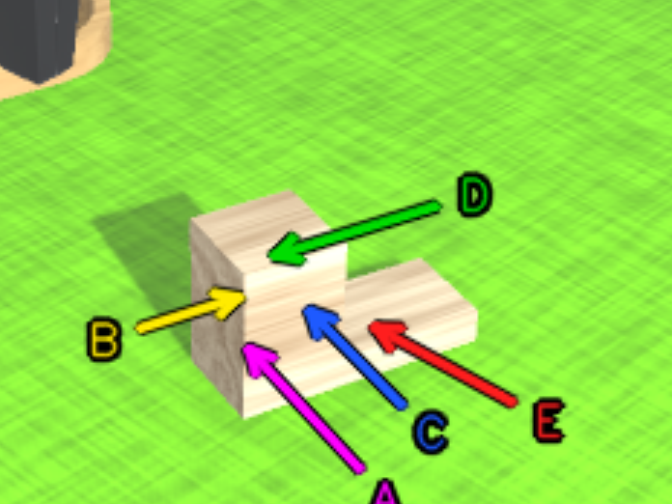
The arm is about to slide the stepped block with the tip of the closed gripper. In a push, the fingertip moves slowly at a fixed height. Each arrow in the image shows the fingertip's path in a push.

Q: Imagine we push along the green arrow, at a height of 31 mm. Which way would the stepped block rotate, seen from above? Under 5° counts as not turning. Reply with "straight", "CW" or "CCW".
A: CCW
